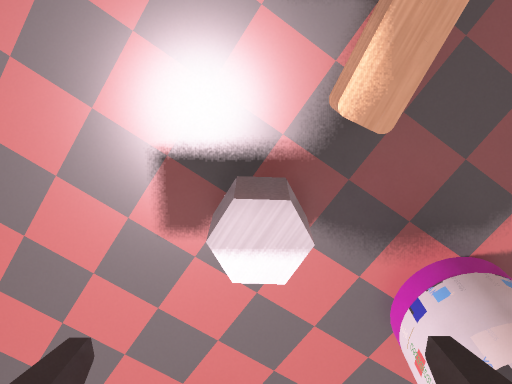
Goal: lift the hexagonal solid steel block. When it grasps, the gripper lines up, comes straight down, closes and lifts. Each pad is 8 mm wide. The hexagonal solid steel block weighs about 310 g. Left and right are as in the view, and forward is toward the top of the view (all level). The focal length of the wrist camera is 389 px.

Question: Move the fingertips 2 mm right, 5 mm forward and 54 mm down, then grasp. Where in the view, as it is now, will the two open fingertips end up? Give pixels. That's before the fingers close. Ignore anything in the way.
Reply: [149, 240] and [379, 239]

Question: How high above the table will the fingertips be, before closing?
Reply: 34 mm

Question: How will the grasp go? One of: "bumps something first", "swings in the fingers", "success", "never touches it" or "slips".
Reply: never touches it
